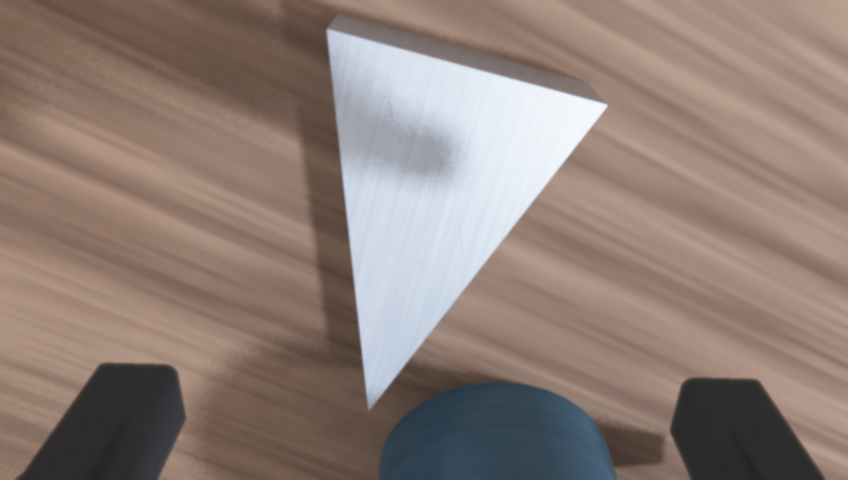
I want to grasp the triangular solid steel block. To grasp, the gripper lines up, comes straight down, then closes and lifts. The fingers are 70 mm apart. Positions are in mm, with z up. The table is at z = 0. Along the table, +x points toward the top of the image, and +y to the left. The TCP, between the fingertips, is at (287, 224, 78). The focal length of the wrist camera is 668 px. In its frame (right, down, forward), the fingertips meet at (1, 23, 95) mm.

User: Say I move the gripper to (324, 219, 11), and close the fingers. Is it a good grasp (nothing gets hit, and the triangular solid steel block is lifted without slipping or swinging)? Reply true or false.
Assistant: false
